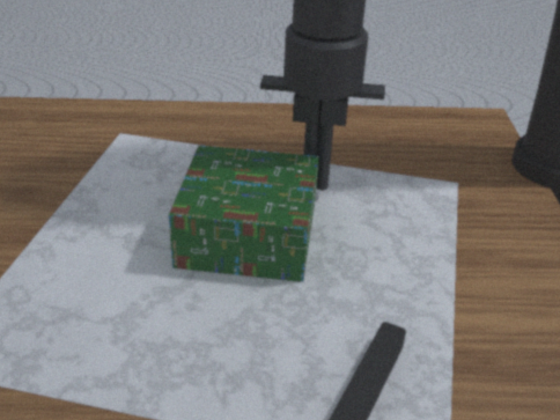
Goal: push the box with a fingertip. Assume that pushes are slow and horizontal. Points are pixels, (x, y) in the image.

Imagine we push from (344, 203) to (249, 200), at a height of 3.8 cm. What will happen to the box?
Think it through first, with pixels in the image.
In the image, it goes mostly left.
The center of mass is at (248, 210). Projected to the push's height, it's at (248, 201).
The push's line passes through the center of mass.
Pushing left, through the center of mass, slides it with almost no turn.
Answer: It slides along with almost no turn.
